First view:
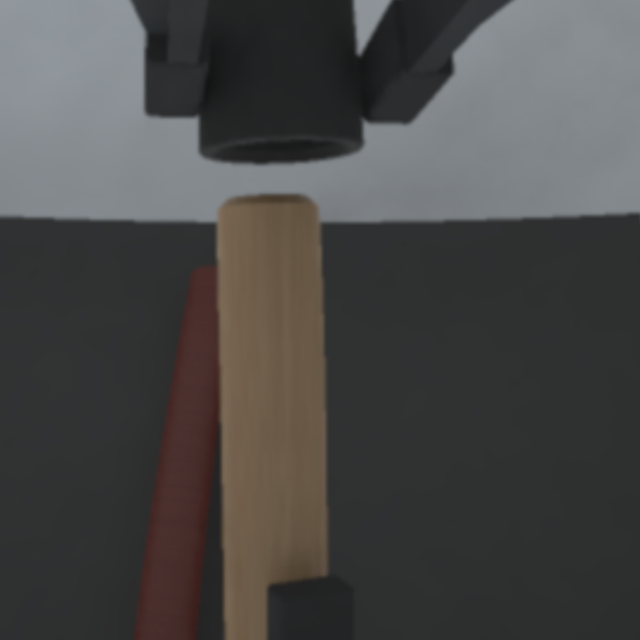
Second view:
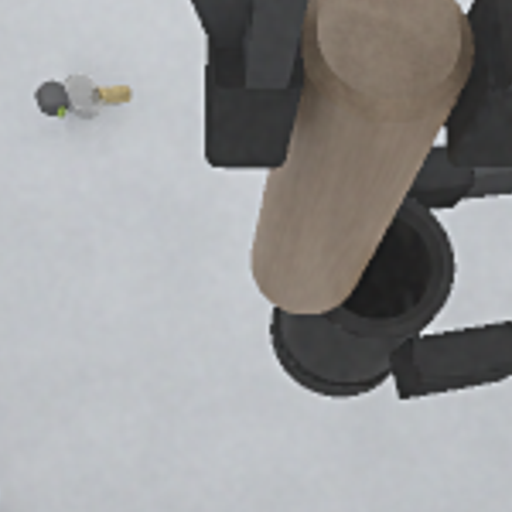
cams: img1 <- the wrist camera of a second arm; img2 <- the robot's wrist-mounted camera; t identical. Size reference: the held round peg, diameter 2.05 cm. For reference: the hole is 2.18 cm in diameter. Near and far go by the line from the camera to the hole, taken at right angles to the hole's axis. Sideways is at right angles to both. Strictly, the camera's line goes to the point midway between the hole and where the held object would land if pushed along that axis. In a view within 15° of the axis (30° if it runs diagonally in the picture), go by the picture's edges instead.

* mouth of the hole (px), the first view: (281, 152)
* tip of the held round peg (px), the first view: (267, 198)
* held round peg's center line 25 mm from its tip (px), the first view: (271, 323)
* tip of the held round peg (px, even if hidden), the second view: (304, 264)
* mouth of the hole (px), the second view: (379, 262)
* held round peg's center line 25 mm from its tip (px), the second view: (319, 223)
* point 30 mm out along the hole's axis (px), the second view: (407, 215)
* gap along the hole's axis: 6.7 mm
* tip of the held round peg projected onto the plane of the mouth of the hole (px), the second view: (300, 273)
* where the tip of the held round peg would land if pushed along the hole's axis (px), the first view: (266, 165)

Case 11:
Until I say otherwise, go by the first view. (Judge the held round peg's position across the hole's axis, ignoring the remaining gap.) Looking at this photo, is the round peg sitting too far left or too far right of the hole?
It's sitting too far left.

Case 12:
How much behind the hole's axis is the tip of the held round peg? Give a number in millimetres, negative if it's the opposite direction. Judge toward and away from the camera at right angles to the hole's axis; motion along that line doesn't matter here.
15.1

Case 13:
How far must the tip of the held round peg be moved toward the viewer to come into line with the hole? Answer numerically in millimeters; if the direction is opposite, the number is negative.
15.1

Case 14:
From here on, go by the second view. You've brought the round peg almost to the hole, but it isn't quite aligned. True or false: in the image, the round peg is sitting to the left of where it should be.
True

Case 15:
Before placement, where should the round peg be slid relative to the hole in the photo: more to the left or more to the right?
It should be slid more to the right.
